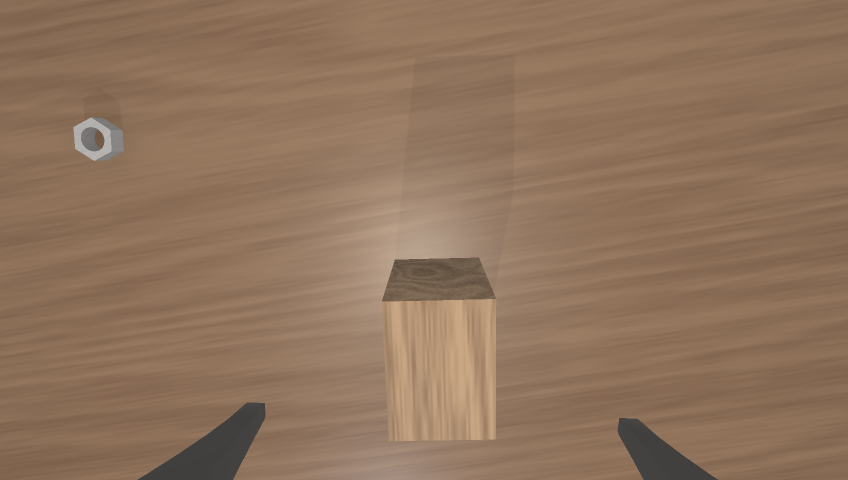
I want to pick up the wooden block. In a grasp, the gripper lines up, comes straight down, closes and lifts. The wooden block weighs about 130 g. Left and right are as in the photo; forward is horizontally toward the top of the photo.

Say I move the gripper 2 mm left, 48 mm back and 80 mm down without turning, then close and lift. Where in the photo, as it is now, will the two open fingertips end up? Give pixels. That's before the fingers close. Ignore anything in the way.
(324, 405) and (542, 414)

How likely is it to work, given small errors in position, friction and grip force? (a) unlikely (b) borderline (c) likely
c

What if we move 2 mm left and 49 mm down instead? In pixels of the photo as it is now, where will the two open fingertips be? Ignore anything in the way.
(302, 342) and (566, 353)

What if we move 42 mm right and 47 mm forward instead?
(400, 260) and (783, 276)

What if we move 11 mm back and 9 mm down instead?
(276, 425) and (605, 439)

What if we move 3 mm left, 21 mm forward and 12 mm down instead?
(265, 328) and (600, 342)
